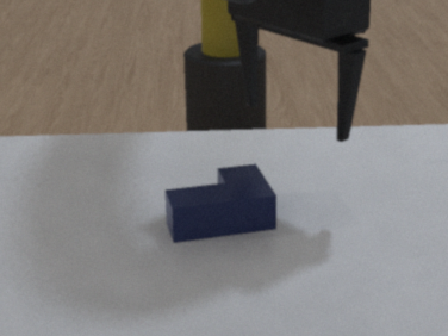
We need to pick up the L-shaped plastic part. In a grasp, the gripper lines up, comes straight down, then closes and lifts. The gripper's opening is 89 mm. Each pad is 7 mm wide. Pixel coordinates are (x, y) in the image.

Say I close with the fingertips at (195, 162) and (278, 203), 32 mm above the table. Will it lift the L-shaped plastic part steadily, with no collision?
No
